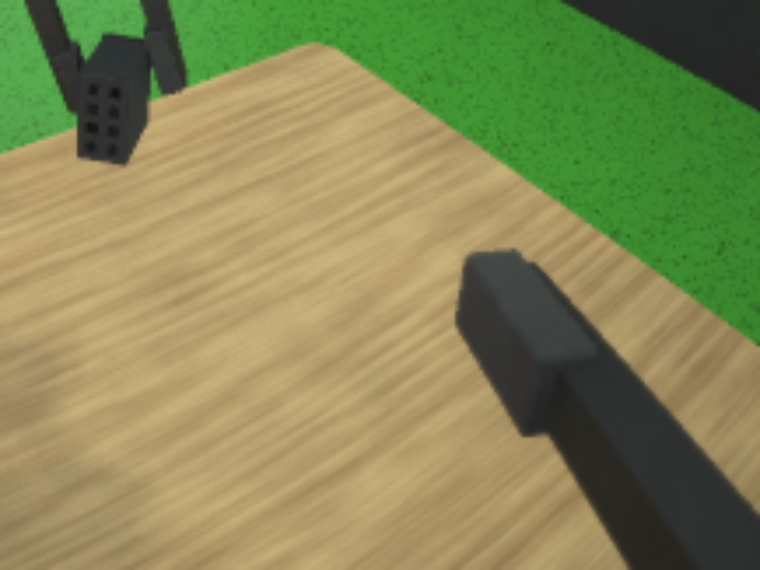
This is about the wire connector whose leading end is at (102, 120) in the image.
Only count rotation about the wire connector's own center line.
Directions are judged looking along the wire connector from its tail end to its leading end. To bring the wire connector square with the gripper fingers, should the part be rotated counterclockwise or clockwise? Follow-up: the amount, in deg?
Clockwise, 19 deg
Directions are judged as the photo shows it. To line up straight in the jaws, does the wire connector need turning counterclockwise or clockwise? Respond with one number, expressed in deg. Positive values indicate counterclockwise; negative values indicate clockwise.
19
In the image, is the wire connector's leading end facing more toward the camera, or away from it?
Toward
